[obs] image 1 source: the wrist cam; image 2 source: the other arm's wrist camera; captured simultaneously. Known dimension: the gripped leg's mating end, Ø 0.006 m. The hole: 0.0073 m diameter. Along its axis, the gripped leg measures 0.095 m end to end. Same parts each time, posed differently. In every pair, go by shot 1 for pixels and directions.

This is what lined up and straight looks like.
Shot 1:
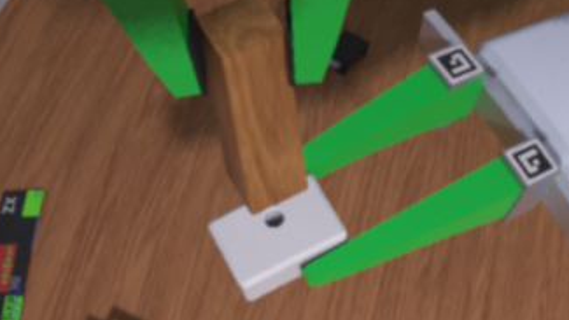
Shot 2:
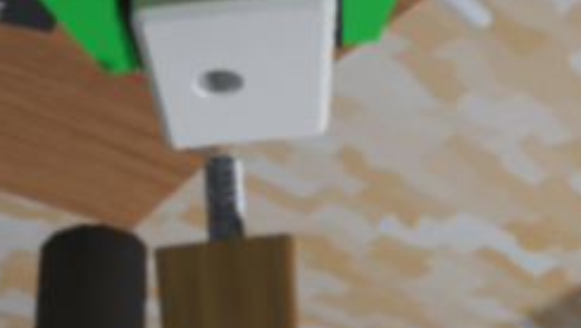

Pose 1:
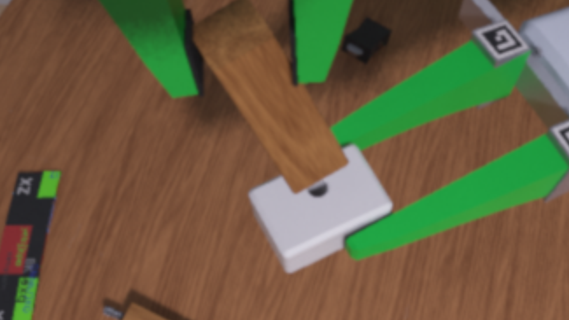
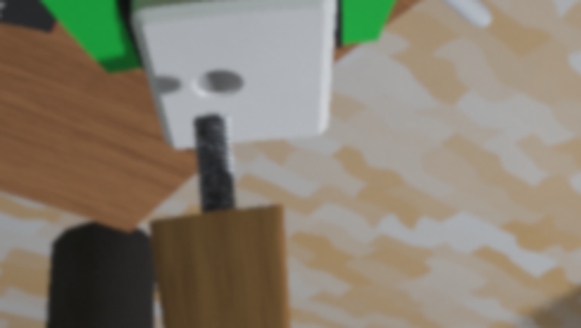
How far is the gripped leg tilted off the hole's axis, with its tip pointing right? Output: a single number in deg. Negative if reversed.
+11.0
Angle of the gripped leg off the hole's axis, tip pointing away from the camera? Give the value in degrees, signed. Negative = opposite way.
+6.8
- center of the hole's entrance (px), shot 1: [317, 186]
